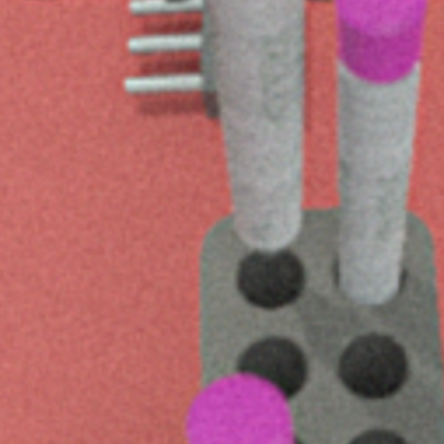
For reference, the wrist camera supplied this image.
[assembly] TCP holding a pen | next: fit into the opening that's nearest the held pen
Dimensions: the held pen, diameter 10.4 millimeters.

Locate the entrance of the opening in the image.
(271, 276)
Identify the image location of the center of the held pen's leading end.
(270, 259)
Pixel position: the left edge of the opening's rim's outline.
(236, 280)
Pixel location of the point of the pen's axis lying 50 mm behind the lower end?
(263, 137)
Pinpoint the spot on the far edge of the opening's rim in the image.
(266, 245)
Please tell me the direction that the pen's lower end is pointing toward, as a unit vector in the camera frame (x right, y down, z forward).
[0.00, 0.17, 0.99]
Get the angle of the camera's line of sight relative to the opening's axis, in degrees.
24 degrees
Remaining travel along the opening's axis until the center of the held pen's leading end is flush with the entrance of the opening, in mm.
2 mm
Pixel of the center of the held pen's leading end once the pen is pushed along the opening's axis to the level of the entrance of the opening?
(270, 265)
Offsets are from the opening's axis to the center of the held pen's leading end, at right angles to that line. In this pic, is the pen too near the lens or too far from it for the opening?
Too far
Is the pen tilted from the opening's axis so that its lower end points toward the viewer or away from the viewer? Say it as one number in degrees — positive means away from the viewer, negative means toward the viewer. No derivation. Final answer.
6
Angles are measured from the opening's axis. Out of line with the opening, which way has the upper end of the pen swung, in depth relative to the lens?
Toward the lens
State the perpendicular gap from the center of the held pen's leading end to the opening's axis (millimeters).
2 mm
